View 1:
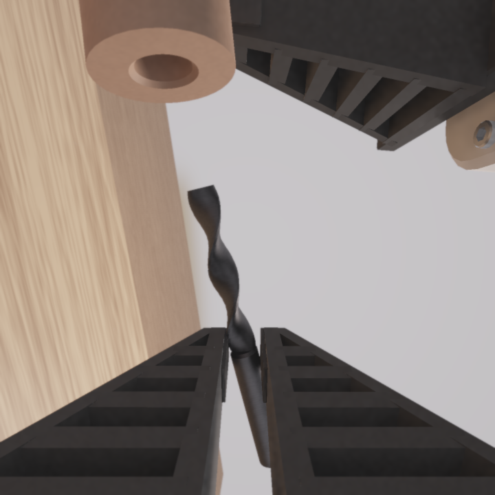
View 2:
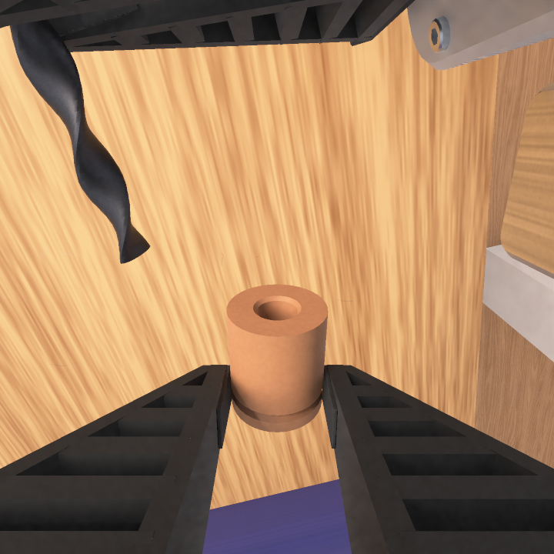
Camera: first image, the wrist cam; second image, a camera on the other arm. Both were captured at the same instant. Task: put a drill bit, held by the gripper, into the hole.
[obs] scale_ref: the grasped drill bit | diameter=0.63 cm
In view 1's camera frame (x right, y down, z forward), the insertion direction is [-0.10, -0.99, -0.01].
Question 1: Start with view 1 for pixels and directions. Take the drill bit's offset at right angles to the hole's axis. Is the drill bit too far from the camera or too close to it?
Too far from the camera, by 24.2 mm.
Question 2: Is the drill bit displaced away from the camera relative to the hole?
Yes
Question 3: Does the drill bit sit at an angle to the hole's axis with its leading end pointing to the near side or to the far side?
near side
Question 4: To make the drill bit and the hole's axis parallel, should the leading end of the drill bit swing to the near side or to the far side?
far side
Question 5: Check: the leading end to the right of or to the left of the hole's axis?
right
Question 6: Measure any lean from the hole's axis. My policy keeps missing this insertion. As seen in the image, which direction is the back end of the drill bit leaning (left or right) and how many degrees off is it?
Right, 9 degrees
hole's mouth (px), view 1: [164, 73]
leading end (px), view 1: [200, 187]
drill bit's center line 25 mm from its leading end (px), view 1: [230, 300]
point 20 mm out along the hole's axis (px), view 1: [180, 223]
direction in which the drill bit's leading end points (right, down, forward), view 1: [-0.23, -0.95, -0.20]
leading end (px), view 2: [135, 254]
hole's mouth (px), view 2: [277, 307]
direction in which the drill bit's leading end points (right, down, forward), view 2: [0.18, 0.81, 0.55]
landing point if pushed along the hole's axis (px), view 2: [145, 310]
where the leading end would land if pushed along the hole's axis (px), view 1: [194, 132]
